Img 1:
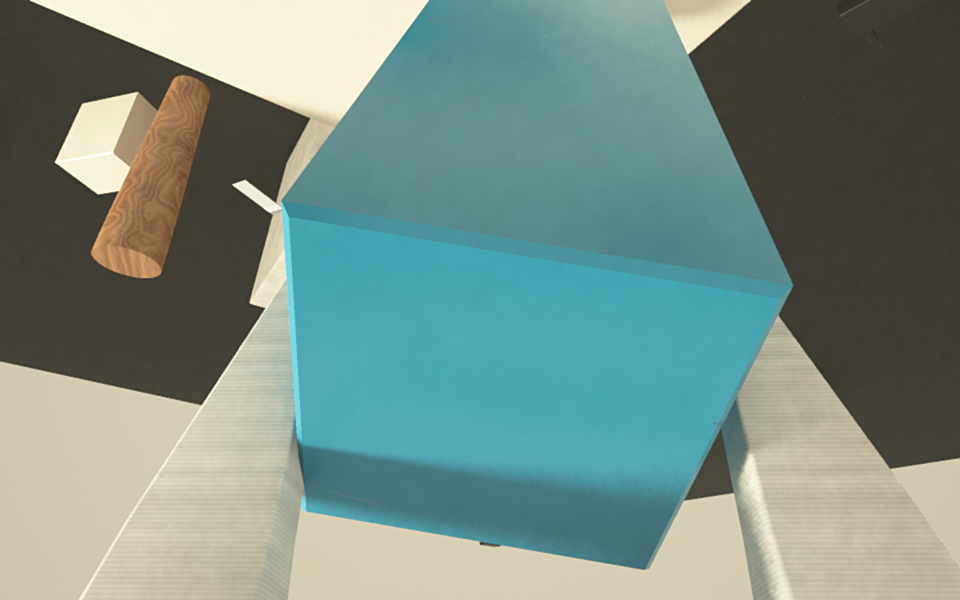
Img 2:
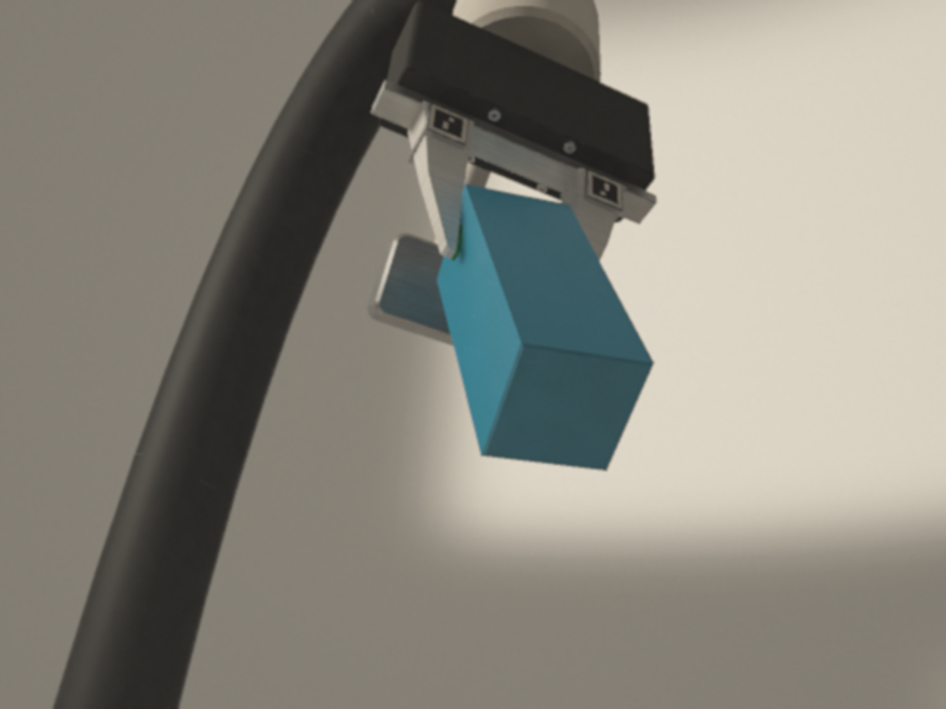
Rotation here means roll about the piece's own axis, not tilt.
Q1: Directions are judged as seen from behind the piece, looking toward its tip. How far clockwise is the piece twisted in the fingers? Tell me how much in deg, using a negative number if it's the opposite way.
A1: 9

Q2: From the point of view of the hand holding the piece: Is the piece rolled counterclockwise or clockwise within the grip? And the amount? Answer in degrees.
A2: Clockwise, 9 degrees

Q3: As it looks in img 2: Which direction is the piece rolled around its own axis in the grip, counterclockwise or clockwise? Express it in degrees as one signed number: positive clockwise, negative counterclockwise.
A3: -9
